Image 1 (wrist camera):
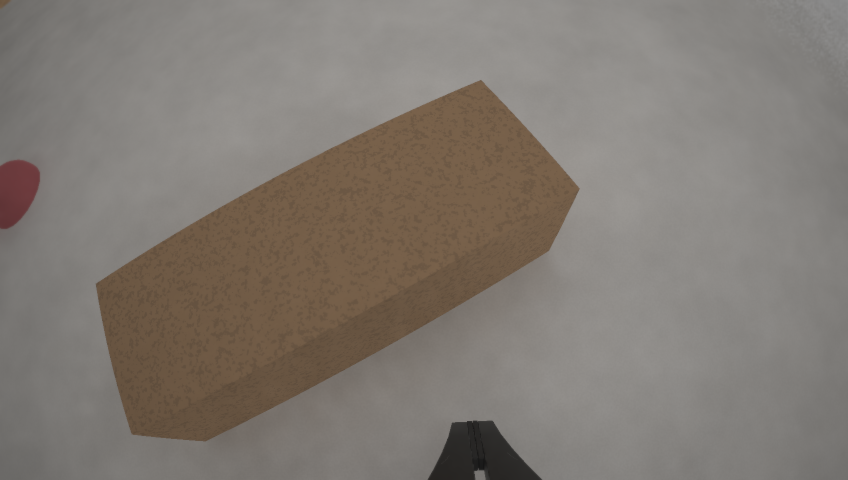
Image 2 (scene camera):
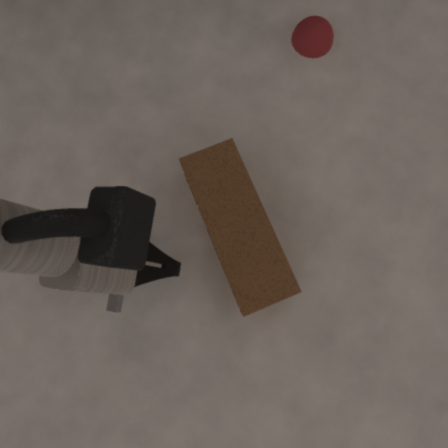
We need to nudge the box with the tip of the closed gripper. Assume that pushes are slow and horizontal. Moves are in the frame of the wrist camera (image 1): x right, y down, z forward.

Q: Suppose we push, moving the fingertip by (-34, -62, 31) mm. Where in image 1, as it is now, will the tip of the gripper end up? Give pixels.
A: (379, 243)

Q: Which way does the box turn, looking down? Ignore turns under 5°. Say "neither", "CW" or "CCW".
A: CCW

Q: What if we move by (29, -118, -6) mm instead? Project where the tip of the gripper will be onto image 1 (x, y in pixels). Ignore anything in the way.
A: (561, 74)

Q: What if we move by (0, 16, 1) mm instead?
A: (470, 464)
